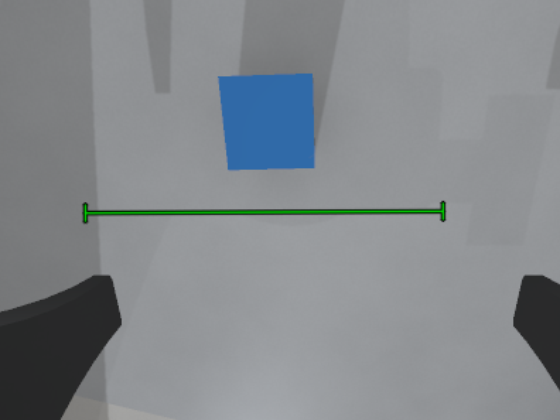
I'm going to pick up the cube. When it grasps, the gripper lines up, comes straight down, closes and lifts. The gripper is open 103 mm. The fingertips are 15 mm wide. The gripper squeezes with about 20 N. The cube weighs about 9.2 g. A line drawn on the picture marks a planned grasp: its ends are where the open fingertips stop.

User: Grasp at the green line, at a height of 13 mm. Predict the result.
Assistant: The fingers miss it, and close on air.
